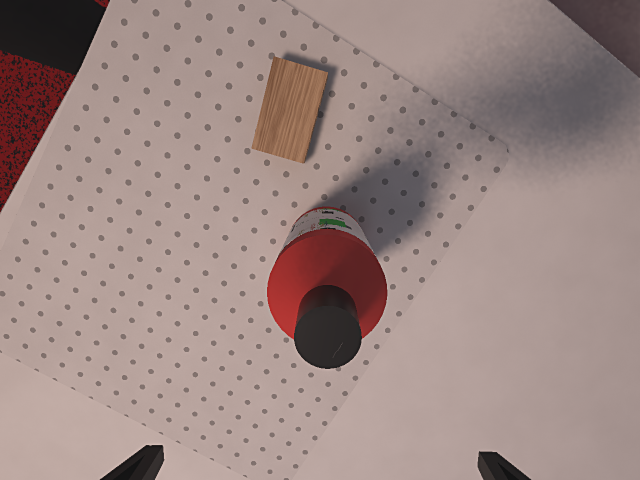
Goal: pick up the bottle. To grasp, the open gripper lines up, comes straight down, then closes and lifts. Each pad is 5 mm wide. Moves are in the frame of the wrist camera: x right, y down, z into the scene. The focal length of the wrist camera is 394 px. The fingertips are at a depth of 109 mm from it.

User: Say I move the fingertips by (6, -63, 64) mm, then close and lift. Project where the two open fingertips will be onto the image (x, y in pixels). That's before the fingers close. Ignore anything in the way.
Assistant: (234, 230) and (432, 232)

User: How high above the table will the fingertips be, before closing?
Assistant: 160 mm

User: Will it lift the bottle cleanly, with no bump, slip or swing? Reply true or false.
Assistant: false

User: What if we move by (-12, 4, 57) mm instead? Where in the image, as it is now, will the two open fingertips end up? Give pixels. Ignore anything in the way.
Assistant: (188, 388) and (393, 391)

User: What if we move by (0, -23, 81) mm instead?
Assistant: (229, 314) and (410, 316)

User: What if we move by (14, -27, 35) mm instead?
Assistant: (239, 328) and (478, 332)

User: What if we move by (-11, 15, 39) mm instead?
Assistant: (175, 437) and (407, 441)
